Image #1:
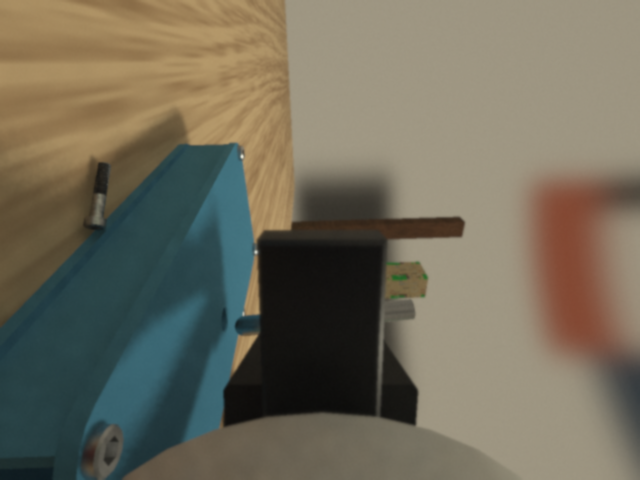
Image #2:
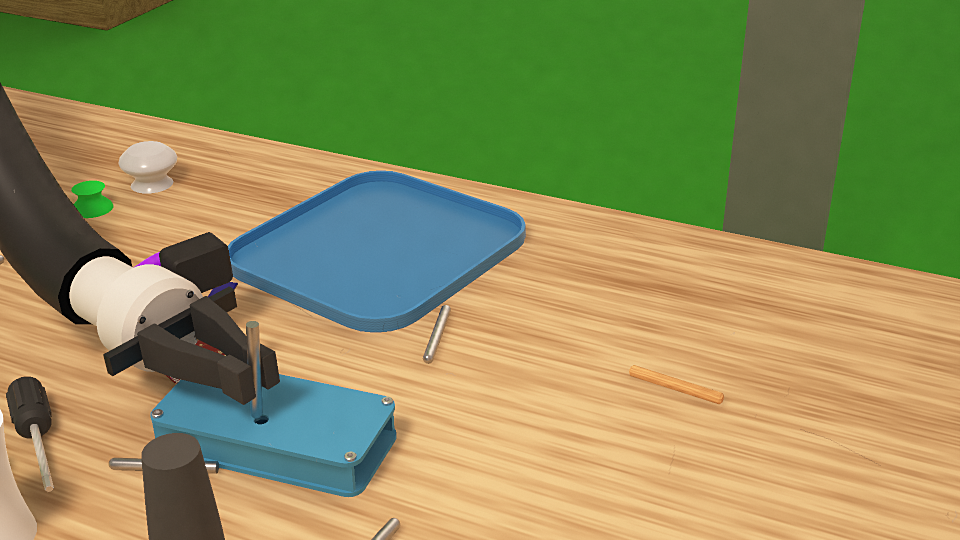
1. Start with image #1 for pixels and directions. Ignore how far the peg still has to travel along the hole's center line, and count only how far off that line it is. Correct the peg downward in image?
No
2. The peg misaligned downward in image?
Yes
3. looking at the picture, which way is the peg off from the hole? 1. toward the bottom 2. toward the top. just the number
1
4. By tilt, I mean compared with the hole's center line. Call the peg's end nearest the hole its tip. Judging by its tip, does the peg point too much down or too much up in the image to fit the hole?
down
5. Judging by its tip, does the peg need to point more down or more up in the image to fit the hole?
up
